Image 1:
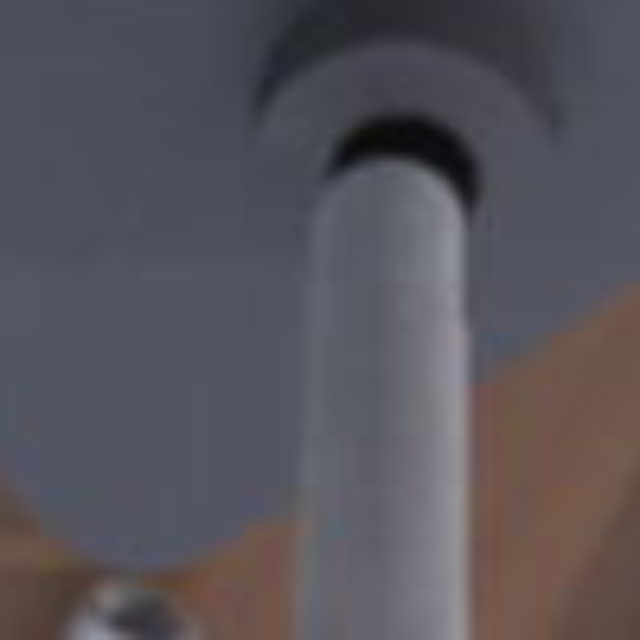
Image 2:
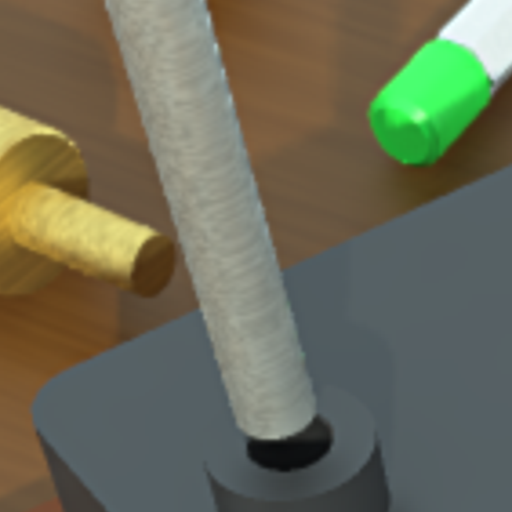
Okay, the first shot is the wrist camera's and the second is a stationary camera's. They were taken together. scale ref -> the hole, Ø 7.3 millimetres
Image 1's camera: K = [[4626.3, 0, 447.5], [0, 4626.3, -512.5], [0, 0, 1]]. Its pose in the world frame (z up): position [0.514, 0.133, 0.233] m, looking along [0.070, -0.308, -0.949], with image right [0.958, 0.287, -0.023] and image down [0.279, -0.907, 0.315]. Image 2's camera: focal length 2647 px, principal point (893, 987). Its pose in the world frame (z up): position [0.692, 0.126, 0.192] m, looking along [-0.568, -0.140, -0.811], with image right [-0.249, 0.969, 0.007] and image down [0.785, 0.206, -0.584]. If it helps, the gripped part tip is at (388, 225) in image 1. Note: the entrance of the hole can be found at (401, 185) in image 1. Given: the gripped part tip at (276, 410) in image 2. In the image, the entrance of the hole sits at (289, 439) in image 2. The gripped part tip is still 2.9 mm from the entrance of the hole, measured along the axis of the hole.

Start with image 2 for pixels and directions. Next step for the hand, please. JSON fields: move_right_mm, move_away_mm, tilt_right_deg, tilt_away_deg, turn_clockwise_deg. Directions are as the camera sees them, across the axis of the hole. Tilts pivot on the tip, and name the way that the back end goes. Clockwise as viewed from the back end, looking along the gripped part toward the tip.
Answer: {"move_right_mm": 0.5, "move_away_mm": -0.7, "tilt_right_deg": 2, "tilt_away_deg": 1, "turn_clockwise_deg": 0}
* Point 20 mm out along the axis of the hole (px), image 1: (387, 393)
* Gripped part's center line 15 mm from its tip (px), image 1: (384, 392)
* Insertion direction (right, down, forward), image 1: [0.02, -0.31, 0.95]
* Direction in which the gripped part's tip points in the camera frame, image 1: [0.00, -0.35, 0.94]
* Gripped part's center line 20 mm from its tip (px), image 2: (221, 225)
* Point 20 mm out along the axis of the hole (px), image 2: (245, 254)
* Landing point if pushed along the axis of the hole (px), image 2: (282, 435)
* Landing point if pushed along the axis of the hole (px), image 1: (390, 197)

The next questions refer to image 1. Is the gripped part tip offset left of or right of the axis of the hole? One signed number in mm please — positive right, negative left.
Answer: -0.5
